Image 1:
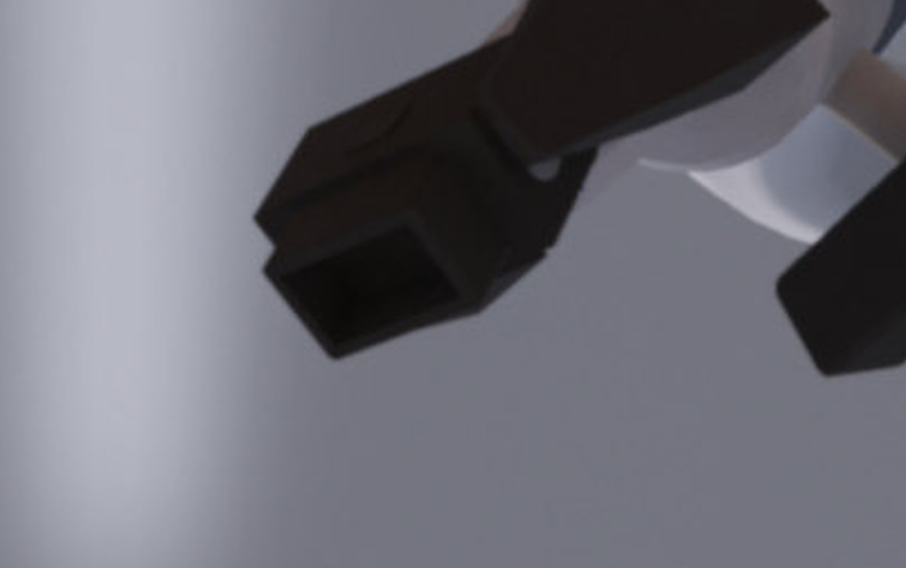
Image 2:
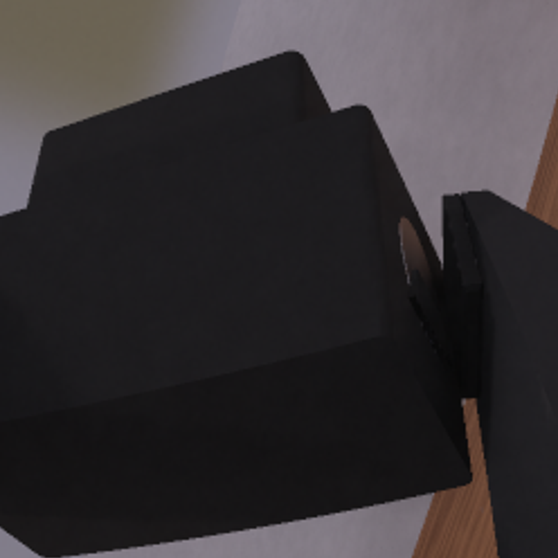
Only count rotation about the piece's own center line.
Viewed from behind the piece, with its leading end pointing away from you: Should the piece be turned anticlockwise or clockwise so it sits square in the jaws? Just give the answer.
Clockwise

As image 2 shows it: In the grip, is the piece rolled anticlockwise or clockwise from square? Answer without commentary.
Anticlockwise

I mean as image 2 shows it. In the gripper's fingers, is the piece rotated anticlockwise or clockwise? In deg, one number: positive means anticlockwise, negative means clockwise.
17

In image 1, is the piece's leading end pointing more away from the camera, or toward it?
Toward

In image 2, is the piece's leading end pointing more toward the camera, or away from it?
Away
